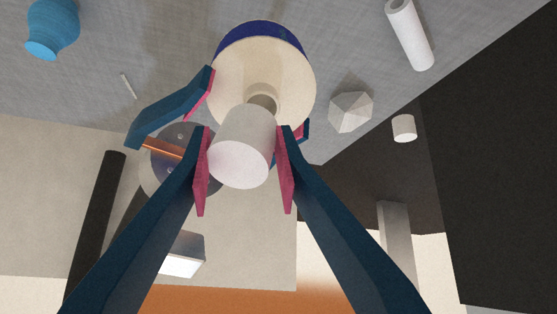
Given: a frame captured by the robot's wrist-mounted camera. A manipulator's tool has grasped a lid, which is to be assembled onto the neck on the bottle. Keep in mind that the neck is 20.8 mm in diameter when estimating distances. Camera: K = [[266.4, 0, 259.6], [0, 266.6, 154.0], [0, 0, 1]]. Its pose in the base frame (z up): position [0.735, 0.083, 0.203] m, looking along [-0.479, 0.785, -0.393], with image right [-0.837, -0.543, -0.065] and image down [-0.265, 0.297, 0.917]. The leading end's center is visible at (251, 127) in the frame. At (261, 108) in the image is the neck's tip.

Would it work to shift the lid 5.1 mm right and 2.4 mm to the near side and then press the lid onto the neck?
Not yet. Tilt the lid's rear end 12° right and 4° to the near side, pivoting on its leading end. Then make that move, and push it straight on.
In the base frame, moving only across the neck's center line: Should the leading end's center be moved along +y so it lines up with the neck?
No
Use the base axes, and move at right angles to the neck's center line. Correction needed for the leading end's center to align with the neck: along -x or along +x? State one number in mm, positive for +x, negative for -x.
-3.1
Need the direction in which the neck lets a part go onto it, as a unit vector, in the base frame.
[-0.21, 0.45, -0.87]
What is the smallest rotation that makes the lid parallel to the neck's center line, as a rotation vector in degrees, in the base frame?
[9, -7, -5]
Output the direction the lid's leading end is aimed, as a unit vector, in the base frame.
[-0.34, 0.28, -0.90]
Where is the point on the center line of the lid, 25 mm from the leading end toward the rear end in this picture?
(238, 160)
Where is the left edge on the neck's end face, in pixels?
(242, 108)
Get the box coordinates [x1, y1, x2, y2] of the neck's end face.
[242, 91, 279, 124]
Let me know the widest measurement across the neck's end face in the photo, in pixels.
37 px
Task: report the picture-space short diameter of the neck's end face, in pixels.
33 px
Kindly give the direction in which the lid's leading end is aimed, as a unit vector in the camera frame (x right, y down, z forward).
[0.19, -0.65, 0.74]
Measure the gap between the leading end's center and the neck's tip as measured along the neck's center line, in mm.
14.7 mm
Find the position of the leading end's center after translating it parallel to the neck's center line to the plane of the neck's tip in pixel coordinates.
(251, 112)
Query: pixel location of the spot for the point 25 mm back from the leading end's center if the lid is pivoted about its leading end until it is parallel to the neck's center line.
(250, 158)
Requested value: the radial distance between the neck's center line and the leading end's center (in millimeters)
5.6 mm
